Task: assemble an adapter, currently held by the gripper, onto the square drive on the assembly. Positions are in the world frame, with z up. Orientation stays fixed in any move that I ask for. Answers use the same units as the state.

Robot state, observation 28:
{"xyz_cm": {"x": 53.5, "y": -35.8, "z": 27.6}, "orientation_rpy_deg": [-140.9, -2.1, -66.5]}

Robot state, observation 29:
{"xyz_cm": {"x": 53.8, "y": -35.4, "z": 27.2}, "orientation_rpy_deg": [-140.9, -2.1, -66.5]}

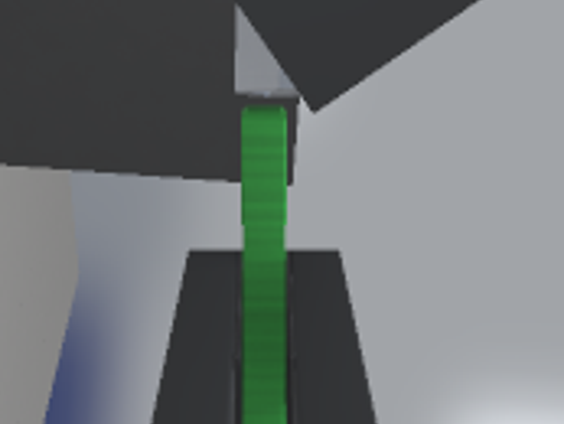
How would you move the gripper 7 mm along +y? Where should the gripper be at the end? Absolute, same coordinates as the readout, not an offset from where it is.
{"x": 53.8, "y": -34.7, "z": 27.2}
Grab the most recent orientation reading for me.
[-140.9, -2.1, -66.5]
